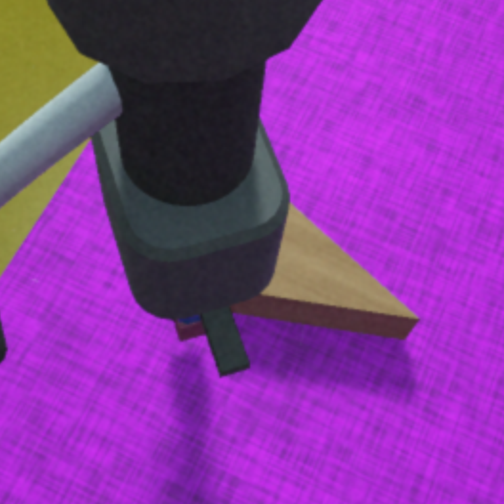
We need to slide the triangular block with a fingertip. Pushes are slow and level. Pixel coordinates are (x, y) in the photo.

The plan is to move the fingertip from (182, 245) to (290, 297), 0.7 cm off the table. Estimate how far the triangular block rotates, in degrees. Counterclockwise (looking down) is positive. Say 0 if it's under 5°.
28
